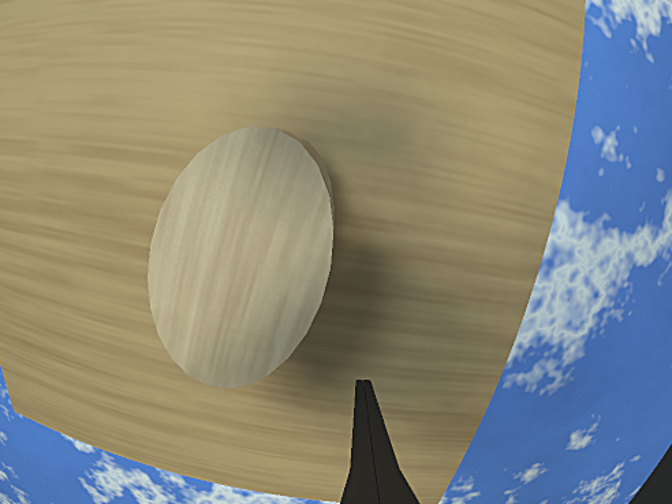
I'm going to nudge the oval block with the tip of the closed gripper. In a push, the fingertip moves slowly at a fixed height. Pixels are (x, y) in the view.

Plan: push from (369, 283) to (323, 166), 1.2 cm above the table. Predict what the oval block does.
It slides, and turns counterclockwise by about 10° (seen from above).
